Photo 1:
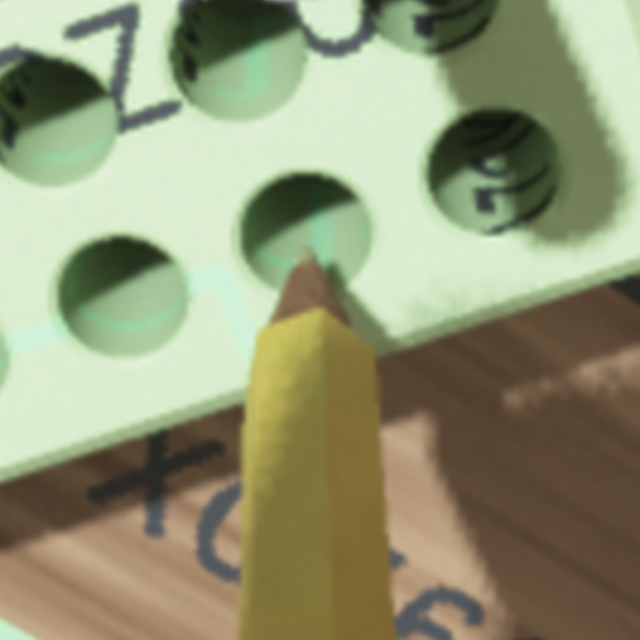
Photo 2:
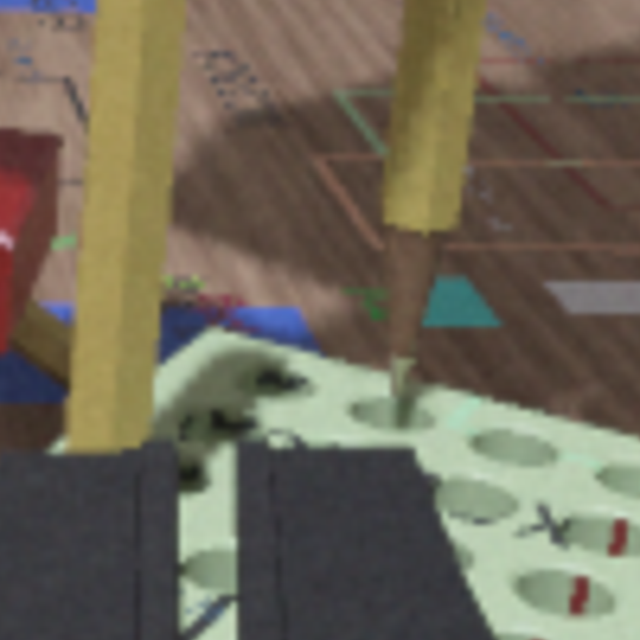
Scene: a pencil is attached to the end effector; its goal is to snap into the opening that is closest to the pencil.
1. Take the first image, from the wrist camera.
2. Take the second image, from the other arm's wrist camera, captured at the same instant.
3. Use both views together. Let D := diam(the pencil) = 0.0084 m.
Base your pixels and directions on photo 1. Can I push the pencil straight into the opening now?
Yes. It's lined up and straight, so guide it straight in.
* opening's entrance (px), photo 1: [306, 239]
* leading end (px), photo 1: [307, 251]
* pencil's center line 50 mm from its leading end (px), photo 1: [314, 607]
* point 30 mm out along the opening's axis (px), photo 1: [309, 425]
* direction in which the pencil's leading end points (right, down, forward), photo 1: [0.01, -0.46, 0.89]
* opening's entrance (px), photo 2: [392, 411]
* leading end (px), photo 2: [395, 396]
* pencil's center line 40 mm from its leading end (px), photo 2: [441, 26]
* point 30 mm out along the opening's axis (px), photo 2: [426, 139]
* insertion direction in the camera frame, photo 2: [-0.08, 0.93, 0.36]
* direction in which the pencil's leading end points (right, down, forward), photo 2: [-0.08, 0.93, 0.35]
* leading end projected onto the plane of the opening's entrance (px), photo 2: [393, 410]
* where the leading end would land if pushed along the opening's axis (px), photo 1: [306, 242]
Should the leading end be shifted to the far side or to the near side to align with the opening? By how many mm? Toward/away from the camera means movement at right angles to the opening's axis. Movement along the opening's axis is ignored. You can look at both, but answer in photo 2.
near side, 0.2 mm
